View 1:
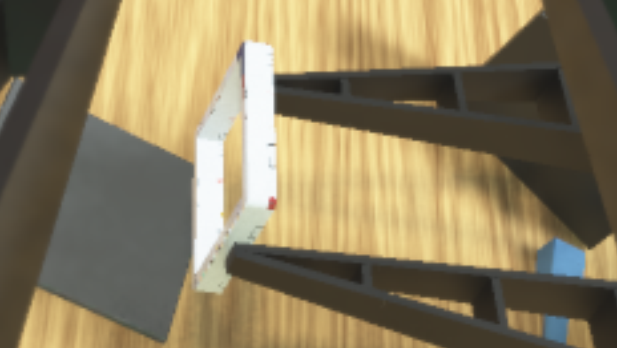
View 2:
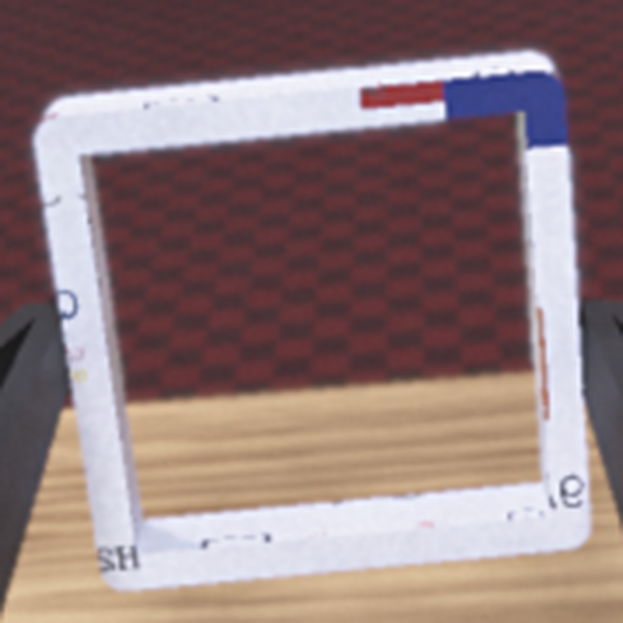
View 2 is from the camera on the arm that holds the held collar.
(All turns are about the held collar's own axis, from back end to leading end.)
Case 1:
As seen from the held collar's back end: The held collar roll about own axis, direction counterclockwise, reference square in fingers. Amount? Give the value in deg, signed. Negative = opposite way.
5

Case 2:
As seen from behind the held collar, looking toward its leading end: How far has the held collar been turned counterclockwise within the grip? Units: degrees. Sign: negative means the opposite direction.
5

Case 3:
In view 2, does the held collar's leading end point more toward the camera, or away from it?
Away

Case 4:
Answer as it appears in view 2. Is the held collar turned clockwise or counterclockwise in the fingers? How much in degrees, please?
Counterclockwise, 5°
